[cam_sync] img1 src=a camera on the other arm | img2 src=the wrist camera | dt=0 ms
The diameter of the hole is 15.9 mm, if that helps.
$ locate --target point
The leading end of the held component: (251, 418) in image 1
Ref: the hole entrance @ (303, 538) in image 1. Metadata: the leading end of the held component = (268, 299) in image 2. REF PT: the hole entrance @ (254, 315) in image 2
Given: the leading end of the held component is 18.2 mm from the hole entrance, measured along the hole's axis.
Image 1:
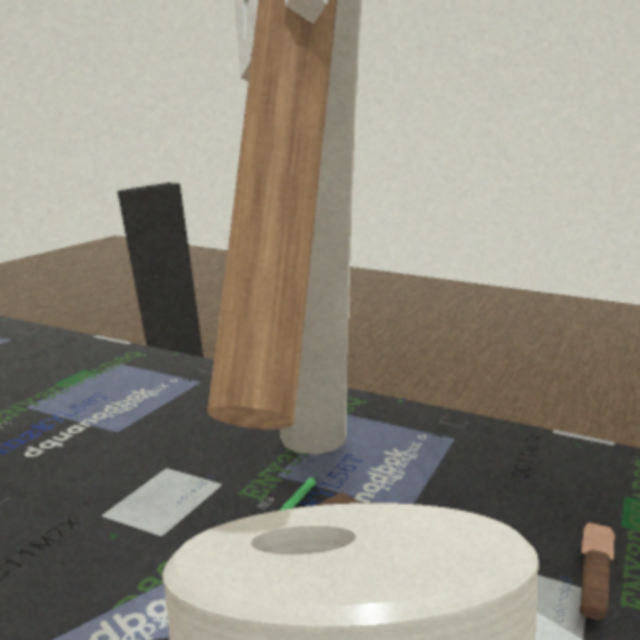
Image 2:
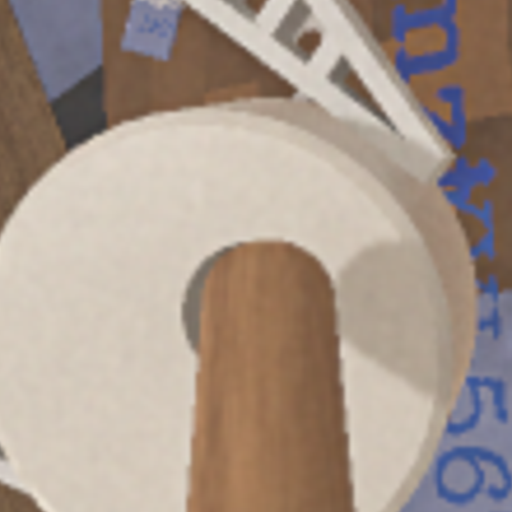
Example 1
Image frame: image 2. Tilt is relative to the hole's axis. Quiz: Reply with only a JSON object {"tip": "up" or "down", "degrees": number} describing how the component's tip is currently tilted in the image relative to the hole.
{"tip": "up", "degrees": 17}
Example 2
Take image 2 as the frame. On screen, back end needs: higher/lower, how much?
Higher, 17°
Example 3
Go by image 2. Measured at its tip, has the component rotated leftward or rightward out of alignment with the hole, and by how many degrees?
Leftward, 11°
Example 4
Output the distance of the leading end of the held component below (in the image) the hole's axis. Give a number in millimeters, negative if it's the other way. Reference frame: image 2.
-4.7
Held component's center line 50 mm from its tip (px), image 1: (285, 111)
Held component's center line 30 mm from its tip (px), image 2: (270, 465)
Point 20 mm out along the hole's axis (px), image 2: (210, 349)
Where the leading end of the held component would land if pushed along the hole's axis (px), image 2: (302, 273)
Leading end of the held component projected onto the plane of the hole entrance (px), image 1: (260, 537)
